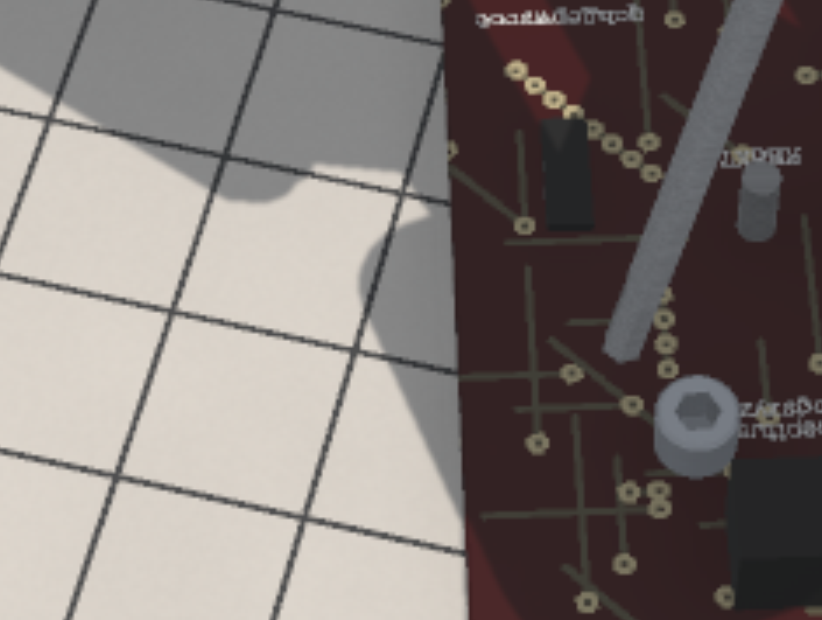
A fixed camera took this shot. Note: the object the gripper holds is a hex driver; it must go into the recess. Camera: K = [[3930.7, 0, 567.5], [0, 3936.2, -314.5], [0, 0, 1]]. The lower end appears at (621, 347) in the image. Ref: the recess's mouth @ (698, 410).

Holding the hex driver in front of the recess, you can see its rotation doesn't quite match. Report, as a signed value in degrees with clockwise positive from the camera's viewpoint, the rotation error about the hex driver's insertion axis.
-19 degrees
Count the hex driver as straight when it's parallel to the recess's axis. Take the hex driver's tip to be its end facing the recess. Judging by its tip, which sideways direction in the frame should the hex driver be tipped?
Right
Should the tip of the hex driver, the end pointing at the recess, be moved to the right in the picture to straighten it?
Yes
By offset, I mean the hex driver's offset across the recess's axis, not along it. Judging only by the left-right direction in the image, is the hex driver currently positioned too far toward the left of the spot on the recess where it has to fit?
Yes
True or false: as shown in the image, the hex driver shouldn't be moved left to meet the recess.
True
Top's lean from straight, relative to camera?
4° away from the camera.
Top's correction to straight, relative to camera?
4° toward the camera.
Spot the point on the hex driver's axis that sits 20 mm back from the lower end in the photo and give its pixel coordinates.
(677, 204)
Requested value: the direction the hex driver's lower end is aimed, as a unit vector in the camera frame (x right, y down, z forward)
[-0.20, 0.67, 0.72]
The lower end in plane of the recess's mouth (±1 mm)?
No
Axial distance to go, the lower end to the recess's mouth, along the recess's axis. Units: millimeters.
9.0 mm
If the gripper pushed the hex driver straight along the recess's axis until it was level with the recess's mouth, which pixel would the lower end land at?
(617, 403)
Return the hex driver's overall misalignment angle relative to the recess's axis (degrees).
11
